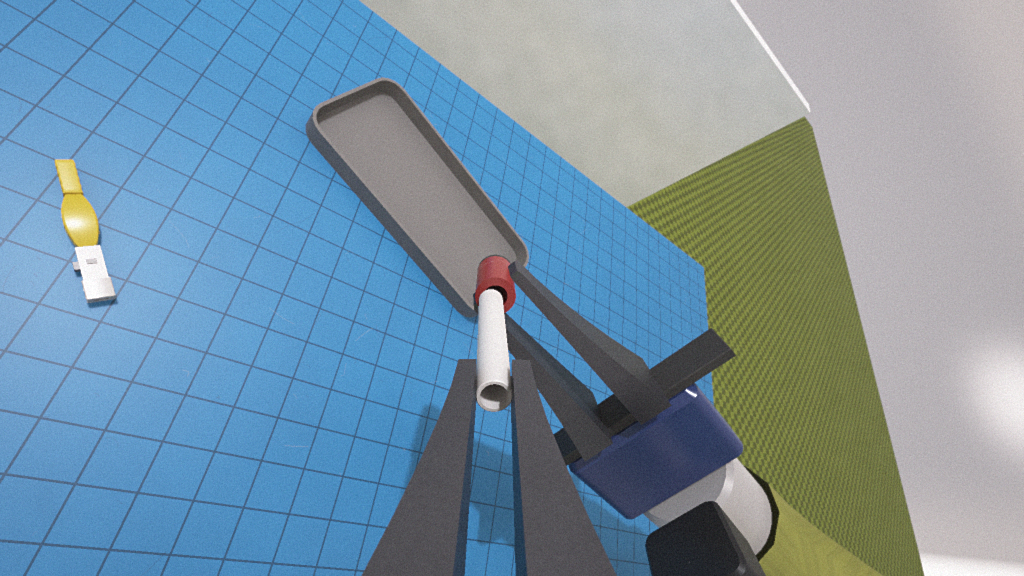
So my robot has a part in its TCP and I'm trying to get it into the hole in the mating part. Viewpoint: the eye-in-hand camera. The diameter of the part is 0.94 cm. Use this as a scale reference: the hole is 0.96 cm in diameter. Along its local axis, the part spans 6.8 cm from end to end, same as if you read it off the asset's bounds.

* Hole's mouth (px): (495, 296)
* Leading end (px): (490, 300)
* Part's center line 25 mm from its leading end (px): (491, 326)
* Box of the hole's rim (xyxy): [483, 285, 507, 307]
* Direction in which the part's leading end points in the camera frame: [-0.06, -0.33, 0.94]
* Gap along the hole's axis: 1.6 mm
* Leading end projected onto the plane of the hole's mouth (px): (490, 298)
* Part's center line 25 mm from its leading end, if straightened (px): (490, 330)
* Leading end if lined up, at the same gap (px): (495, 298)
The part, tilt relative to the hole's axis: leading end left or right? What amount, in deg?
1° left
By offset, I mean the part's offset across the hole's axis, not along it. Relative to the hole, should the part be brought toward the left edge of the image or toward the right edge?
It should be brought toward the right edge.
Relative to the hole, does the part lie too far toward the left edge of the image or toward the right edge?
It lies too far toward the left edge.
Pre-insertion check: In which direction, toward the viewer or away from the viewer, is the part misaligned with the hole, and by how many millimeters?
Away from the viewer, 1.0 mm
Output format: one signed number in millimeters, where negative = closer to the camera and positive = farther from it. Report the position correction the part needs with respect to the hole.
-1.0
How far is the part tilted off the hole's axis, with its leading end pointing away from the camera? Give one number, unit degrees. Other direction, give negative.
3
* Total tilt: 3°
